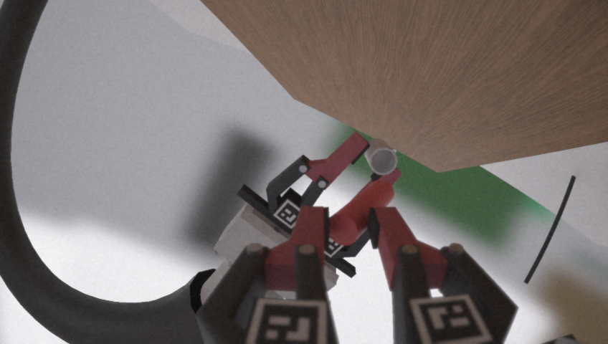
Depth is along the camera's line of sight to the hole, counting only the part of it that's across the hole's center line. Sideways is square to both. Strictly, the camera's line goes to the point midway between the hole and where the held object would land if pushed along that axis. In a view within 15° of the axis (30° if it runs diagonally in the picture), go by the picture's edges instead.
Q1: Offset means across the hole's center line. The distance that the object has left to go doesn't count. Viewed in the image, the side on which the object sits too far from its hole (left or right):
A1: Left
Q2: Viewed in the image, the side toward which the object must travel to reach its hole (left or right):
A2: Right
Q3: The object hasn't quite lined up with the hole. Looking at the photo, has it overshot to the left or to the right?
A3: It has overshot to the left.
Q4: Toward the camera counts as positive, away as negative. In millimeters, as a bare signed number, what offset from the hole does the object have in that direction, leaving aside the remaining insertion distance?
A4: -6.6
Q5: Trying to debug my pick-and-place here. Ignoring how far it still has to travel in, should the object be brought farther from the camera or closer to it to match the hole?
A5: Closer
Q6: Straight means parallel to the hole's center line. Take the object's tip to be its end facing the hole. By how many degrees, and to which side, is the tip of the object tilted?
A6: 25° to the right
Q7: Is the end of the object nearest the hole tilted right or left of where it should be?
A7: right
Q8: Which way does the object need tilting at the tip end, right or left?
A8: Left
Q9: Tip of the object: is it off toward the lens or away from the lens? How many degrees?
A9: Away from the lens, 17°
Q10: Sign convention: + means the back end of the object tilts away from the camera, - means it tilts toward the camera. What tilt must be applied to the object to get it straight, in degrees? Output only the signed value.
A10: +17
